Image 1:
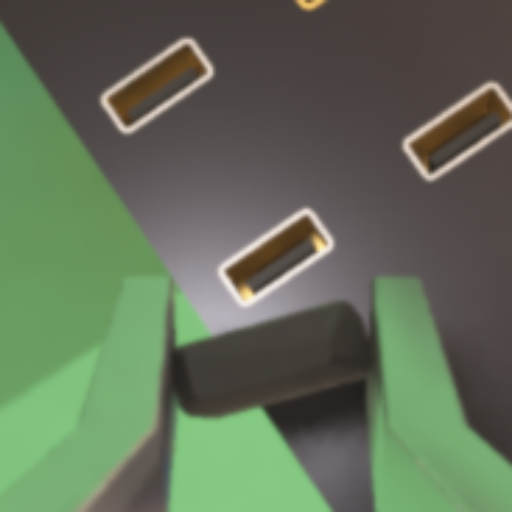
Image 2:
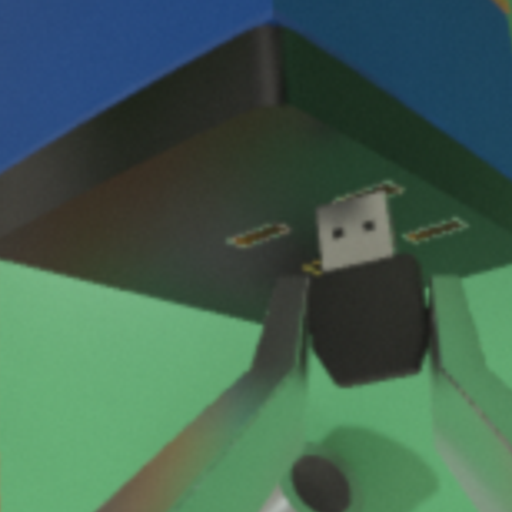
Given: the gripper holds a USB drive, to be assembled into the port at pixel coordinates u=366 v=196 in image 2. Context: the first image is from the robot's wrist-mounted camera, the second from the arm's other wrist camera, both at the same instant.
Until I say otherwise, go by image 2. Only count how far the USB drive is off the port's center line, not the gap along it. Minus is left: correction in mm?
2.6 mm

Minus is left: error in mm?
-2.6 mm

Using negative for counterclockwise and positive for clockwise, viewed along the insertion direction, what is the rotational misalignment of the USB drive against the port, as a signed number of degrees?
+18.9°

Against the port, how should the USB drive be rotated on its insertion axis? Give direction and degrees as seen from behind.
Anticlockwise 18.9°

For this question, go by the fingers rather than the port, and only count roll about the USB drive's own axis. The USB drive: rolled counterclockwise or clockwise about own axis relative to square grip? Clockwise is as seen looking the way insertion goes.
counterclockwise

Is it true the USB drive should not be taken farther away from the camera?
No

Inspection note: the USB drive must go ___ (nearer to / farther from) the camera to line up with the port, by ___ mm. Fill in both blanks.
Farther from, 14.3 mm

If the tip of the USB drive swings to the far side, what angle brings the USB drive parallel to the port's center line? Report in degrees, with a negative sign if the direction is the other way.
-1.9

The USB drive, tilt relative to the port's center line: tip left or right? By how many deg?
left, 2.5 degrees

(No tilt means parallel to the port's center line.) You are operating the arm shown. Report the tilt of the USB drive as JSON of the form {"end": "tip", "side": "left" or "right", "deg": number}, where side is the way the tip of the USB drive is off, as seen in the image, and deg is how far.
{"end": "tip", "side": "left", "deg": 2.5}
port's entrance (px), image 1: (275, 257)
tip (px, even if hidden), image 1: (296, 371)
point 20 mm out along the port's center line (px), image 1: (258, 226)
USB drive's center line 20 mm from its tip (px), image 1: (272, 361)
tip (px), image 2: (352, 203)
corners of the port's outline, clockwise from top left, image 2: (332, 202), (387, 182), (401, 190), (347, 209)
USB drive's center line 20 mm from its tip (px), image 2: (368, 316)
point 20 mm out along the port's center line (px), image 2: (377, 299)
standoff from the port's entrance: 7.1 mm
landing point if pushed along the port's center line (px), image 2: (349, 165)
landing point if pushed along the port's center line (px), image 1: (300, 376)

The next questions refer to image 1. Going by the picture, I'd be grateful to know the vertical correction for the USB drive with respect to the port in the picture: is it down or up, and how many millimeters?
Up, 14.3 mm

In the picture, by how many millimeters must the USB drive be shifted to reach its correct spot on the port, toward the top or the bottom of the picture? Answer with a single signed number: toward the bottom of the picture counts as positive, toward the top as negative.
-14.3 mm
